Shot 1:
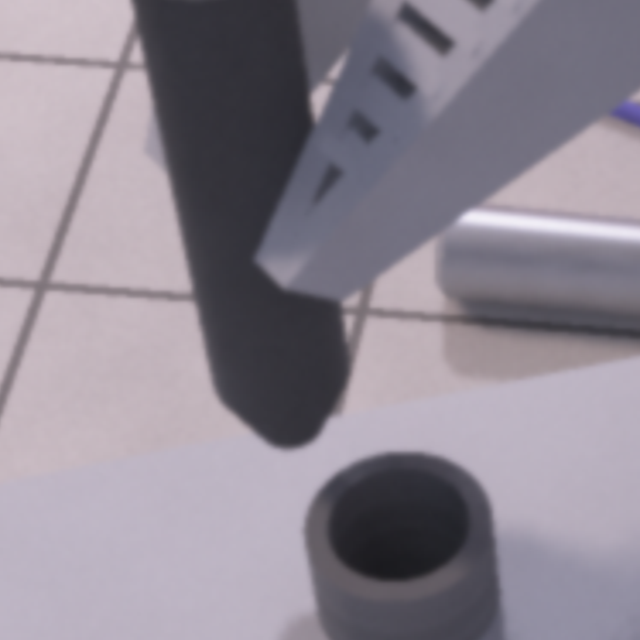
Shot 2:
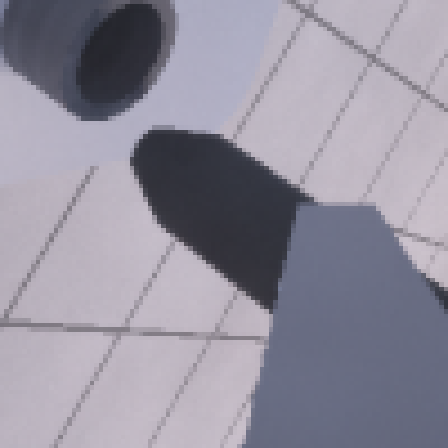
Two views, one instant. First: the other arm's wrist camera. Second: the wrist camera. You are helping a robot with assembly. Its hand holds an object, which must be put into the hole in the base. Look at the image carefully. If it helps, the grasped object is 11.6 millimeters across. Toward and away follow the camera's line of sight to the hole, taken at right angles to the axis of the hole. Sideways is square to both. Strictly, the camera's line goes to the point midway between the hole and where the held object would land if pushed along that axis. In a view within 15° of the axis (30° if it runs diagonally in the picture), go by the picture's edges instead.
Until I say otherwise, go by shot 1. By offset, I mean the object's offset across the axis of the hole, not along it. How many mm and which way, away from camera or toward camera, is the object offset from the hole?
10.9 mm away from the camera.
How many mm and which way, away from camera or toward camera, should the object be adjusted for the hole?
10.9 mm toward the camera.
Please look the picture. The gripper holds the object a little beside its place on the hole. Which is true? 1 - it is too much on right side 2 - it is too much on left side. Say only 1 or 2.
2
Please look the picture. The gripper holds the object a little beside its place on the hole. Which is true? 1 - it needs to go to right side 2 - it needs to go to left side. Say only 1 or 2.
1
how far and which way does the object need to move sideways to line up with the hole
7.5 mm right
